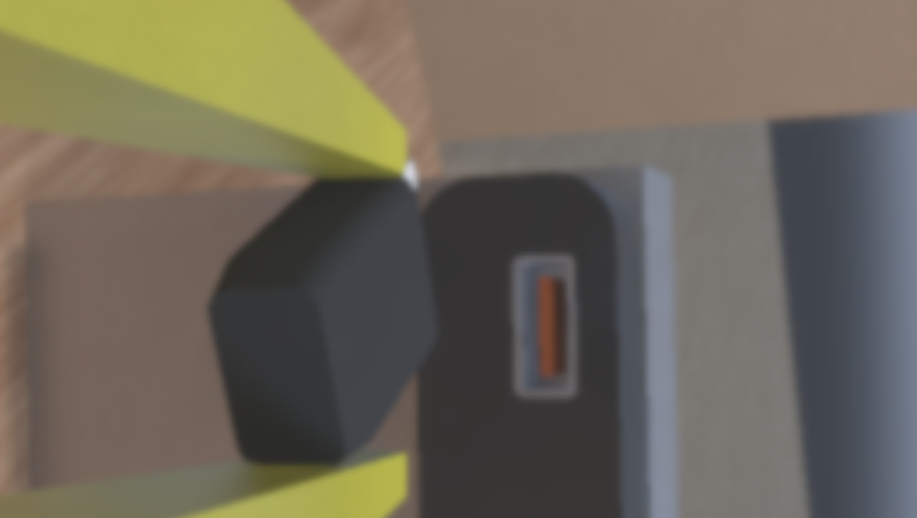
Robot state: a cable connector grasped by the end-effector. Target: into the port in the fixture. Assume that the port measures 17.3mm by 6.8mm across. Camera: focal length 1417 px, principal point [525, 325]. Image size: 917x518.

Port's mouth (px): [544, 326]
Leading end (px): [395, 237]
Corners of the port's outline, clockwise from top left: [519, 263], [567, 261], [569, 389], [521, 390]
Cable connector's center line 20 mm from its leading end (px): [334, 311]
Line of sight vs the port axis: 18°
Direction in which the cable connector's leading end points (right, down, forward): [0.21, -0.41, 0.89]
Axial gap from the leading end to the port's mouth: 44.1 mm
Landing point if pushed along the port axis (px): [526, 256]
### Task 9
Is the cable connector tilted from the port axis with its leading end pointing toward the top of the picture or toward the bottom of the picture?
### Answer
Up
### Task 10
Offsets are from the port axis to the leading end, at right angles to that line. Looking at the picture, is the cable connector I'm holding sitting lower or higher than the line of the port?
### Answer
higher
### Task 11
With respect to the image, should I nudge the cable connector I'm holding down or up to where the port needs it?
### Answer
down
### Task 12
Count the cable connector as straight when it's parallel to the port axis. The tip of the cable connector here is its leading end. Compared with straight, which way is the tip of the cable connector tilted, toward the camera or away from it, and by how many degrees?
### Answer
Away from the camera, 7°
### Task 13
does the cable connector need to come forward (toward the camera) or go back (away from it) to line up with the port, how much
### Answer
forward, 3.3 mm
